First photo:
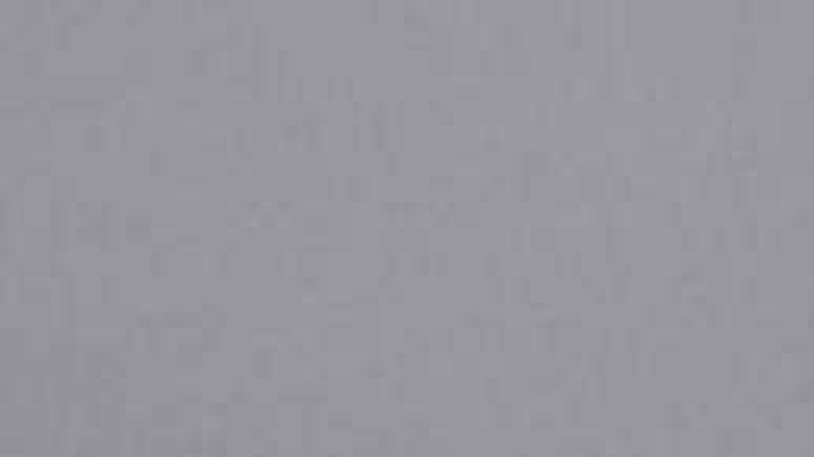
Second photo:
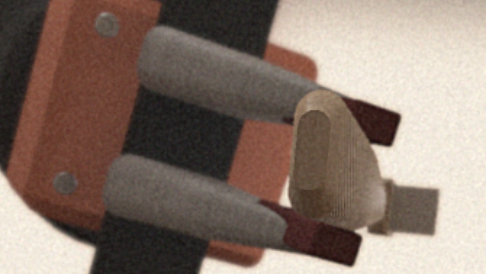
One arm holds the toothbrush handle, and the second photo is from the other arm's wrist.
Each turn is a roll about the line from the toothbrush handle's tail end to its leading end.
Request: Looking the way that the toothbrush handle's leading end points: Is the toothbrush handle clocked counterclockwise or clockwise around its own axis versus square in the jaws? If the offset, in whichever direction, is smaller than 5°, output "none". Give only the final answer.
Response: clockwise
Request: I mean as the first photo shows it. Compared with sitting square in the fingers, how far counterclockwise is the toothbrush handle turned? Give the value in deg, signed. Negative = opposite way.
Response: -12
